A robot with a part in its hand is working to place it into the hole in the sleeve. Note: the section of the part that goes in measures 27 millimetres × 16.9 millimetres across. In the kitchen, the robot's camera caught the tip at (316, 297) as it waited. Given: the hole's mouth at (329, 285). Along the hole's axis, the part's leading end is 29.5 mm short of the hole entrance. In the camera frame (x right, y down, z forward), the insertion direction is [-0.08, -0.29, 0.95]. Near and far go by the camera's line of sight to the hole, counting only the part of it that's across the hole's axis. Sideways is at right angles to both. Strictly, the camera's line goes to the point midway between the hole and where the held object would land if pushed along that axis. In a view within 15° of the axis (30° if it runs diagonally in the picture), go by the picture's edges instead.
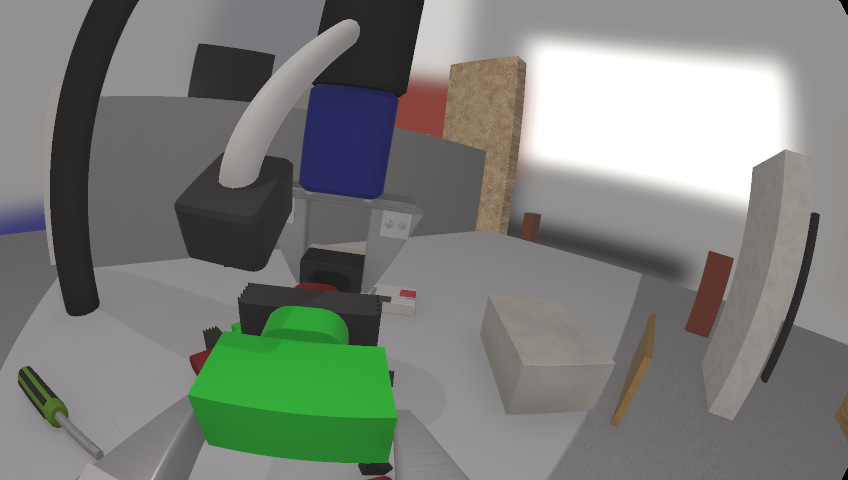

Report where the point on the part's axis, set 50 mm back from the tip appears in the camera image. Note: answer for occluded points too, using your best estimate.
(304, 358)

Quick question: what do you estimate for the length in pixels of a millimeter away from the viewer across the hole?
1.4

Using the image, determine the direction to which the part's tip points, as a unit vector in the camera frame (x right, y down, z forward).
[-0.17, -0.30, 0.94]

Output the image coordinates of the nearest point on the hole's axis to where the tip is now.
(320, 309)

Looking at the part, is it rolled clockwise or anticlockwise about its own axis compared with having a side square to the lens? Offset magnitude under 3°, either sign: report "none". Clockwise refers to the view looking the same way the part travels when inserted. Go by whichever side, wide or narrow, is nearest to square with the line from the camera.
Anticlockwise

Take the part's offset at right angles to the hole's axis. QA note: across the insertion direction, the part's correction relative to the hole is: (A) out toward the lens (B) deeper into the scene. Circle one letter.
B

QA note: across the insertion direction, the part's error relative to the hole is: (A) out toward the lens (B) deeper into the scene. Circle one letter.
A

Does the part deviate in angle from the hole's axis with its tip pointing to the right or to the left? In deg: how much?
Left, 5°

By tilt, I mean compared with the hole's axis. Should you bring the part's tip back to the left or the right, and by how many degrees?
The right, 5°

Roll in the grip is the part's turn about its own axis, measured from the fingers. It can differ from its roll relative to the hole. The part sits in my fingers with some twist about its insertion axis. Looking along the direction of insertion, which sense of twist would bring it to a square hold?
Counterclockwise

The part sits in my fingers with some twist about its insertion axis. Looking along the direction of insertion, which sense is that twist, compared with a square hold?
Clockwise
